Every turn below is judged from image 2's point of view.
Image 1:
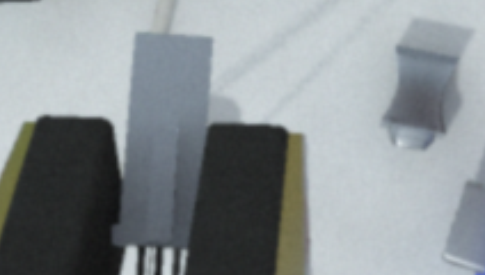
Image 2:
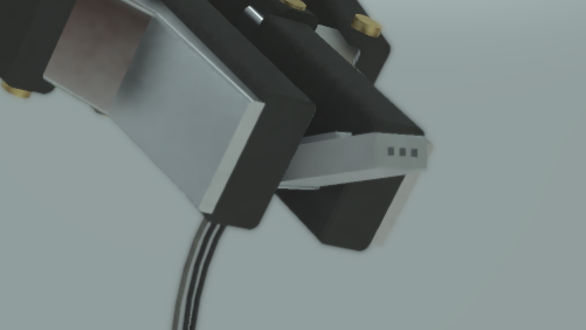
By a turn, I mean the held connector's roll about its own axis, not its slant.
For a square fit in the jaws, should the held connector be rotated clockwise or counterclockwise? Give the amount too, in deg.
clockwise, 7 degrees
